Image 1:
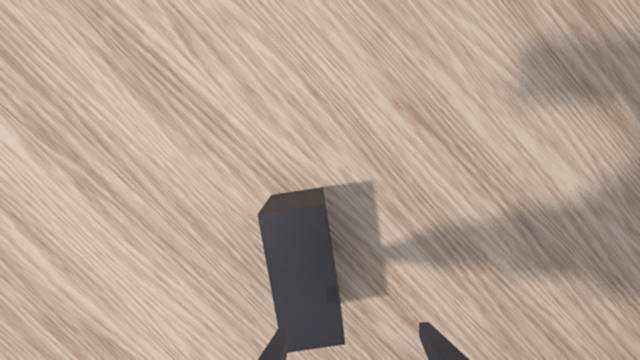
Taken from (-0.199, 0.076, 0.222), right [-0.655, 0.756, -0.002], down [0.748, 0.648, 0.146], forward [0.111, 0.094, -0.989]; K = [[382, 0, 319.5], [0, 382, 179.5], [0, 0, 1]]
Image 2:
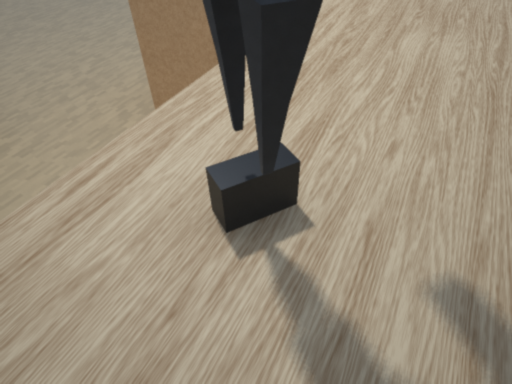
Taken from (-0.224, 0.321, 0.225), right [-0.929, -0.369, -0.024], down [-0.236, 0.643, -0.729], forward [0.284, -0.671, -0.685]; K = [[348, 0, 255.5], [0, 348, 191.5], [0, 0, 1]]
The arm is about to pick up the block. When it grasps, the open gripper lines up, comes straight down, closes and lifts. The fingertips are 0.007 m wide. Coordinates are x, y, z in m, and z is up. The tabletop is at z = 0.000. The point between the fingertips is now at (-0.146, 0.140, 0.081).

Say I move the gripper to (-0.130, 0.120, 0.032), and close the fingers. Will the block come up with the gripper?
Yes
